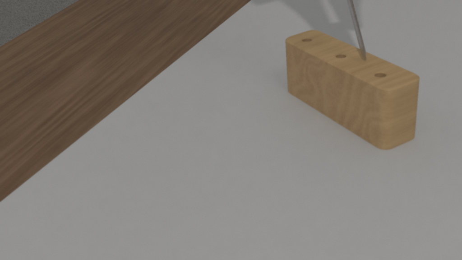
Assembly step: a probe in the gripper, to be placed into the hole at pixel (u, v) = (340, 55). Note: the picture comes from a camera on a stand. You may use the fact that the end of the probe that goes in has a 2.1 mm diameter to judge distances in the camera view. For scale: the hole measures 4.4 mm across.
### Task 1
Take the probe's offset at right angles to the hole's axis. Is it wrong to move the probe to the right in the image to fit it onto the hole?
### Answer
Yes

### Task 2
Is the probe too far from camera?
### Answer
No

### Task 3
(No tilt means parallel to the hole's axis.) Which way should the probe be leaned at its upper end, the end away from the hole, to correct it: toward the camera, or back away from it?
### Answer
Toward the camera

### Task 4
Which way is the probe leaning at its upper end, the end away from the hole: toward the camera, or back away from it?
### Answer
Back away from it

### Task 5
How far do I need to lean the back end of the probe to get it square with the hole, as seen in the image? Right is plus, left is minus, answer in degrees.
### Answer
15°

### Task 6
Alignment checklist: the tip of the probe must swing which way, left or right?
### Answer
left

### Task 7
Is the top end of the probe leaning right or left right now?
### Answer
Left
